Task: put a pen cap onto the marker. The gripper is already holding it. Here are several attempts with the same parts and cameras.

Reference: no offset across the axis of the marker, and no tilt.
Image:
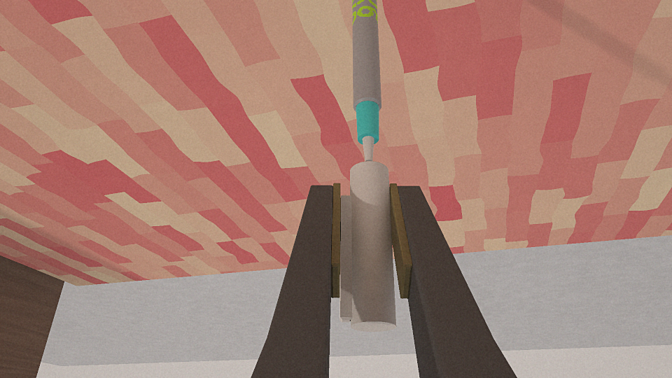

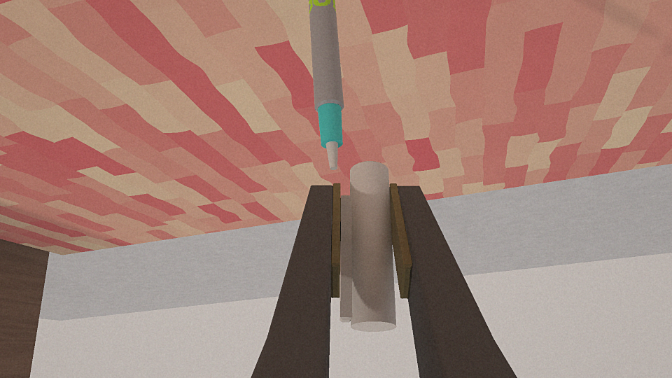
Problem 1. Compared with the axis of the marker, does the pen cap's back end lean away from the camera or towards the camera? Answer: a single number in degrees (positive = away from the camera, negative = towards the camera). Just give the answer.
-8

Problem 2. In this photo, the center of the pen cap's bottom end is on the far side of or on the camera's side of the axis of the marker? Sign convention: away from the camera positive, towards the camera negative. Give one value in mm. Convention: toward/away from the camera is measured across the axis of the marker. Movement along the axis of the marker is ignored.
1

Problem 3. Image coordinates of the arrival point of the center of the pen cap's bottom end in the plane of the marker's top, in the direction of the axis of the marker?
(368, 167)

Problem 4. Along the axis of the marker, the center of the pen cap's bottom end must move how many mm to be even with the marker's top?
1 mm

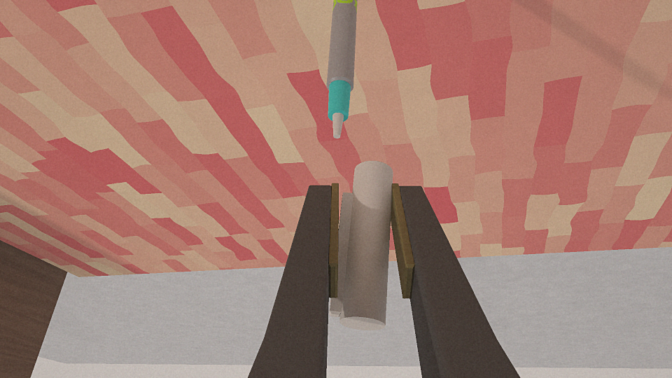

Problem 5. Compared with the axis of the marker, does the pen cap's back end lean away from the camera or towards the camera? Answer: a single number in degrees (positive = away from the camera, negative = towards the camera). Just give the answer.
-1

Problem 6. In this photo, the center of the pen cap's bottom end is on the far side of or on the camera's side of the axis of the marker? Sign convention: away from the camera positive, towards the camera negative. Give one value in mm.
-1

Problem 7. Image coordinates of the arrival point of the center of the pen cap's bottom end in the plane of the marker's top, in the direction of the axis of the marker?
(374, 135)

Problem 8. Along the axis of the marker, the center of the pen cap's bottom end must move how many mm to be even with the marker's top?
11 mm

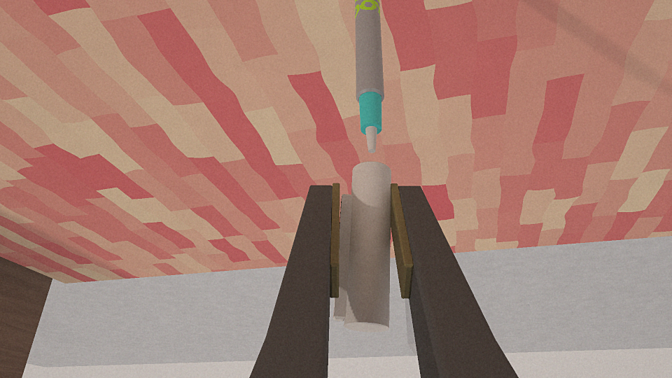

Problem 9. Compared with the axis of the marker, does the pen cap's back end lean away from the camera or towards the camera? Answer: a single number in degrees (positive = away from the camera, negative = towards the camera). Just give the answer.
1

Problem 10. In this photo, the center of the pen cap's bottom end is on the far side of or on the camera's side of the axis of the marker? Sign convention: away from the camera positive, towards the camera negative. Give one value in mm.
0

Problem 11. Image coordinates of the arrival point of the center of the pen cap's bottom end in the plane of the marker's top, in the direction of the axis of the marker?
(371, 150)

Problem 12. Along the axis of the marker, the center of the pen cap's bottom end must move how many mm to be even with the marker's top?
6 mm

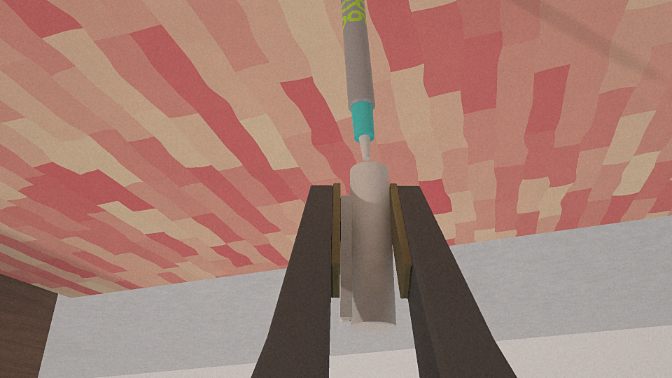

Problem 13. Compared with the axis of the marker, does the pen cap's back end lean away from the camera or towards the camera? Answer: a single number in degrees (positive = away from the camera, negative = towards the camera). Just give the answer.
0

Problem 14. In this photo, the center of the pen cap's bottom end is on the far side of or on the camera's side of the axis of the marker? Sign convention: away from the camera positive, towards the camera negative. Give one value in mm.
-5

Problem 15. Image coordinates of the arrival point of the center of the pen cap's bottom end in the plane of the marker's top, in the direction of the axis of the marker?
(367, 147)

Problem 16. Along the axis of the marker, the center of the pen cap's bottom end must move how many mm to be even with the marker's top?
7 mm

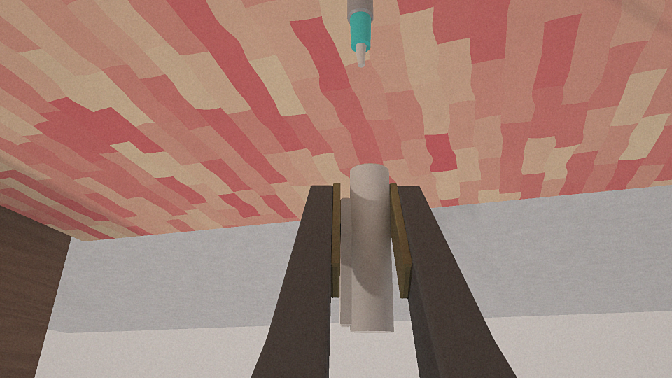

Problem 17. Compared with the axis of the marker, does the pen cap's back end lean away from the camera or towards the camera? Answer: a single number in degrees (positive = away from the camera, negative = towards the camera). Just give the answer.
6

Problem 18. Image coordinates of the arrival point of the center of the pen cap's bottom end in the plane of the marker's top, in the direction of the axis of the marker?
(366, 65)

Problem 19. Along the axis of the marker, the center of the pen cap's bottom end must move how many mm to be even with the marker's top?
32 mm

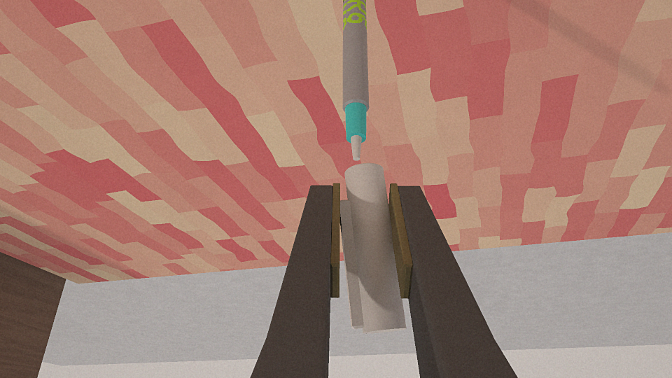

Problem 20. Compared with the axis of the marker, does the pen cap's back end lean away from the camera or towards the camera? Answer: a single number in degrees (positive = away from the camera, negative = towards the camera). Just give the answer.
8

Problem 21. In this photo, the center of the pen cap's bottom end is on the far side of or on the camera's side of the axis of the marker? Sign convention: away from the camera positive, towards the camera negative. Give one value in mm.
-8

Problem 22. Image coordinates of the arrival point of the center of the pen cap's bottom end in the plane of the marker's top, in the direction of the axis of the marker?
(363, 142)

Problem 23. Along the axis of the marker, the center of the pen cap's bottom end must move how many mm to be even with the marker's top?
8 mm

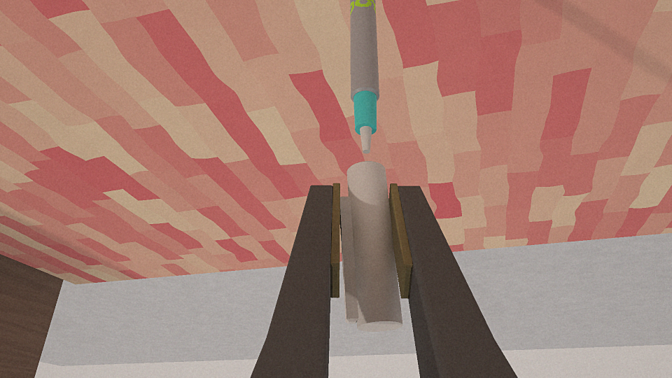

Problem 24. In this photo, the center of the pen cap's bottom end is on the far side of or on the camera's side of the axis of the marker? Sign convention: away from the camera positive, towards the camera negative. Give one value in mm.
2

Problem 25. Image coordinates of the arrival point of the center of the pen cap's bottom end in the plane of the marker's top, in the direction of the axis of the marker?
(365, 157)

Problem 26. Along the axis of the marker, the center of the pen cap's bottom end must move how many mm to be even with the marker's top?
4 mm
